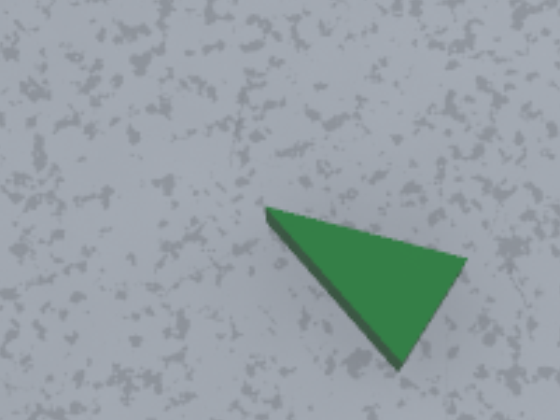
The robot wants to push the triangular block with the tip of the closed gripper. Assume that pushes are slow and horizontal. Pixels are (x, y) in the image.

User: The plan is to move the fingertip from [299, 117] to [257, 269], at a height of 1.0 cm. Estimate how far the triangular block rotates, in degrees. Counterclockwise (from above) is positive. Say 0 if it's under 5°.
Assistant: 43
